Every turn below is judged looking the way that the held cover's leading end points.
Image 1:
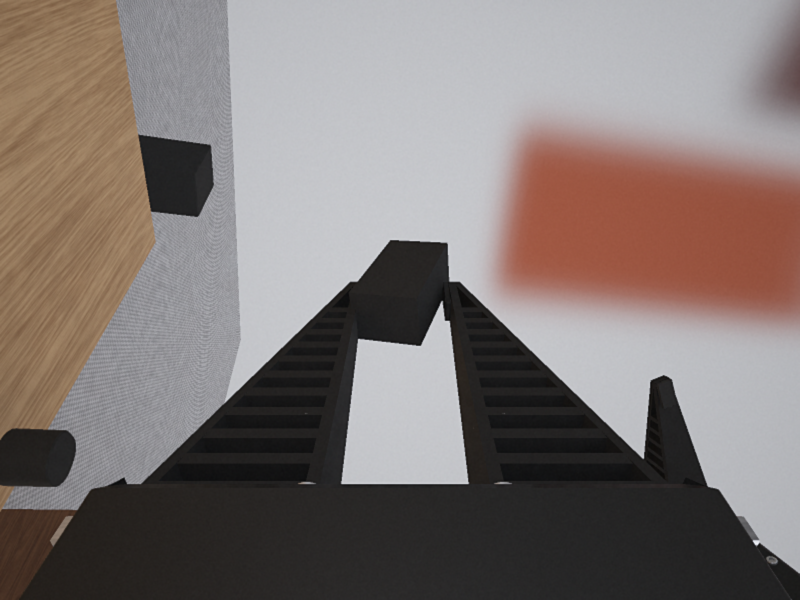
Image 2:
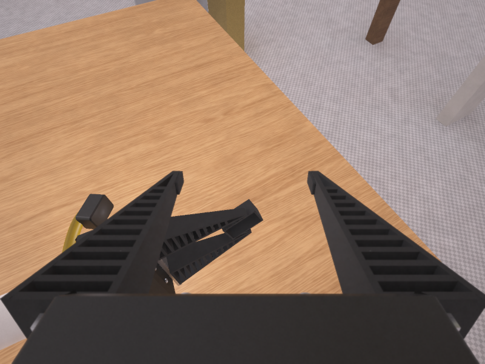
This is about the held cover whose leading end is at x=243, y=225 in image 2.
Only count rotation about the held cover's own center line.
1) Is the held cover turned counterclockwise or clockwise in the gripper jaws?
Clockwise
